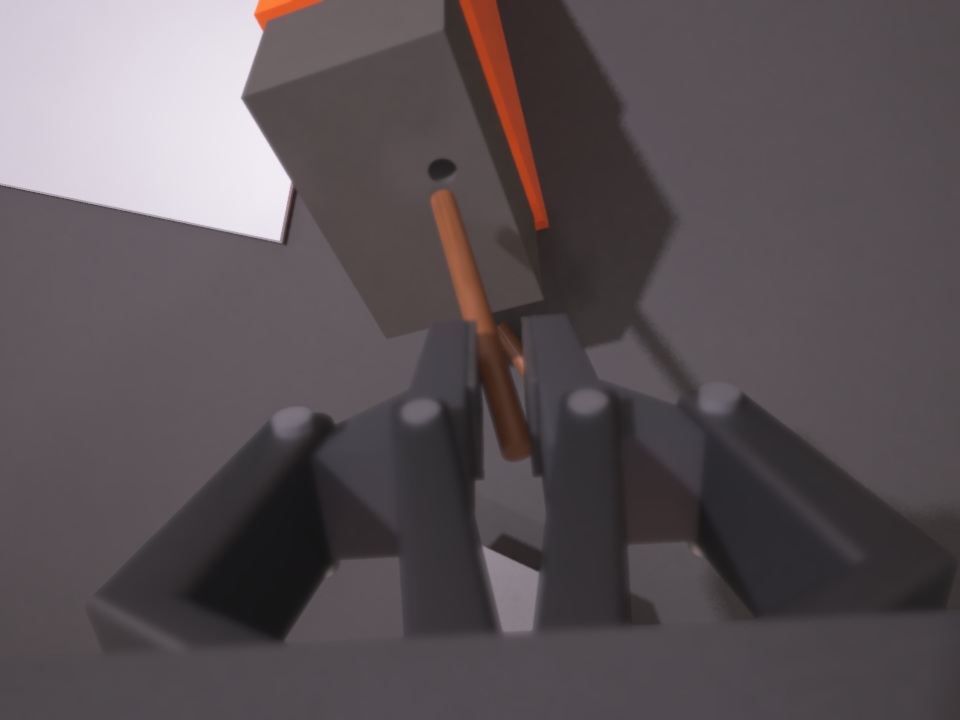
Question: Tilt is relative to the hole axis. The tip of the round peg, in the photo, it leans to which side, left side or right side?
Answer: left
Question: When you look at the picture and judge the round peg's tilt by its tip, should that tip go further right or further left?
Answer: The tip should go further right.
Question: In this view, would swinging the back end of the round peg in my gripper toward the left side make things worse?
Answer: No
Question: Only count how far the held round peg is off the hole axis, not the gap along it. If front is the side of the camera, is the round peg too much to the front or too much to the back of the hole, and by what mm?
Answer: Too much to the back, 1.9 mm.
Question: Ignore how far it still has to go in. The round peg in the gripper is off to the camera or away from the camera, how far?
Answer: Away from the camera, 1.9 mm.
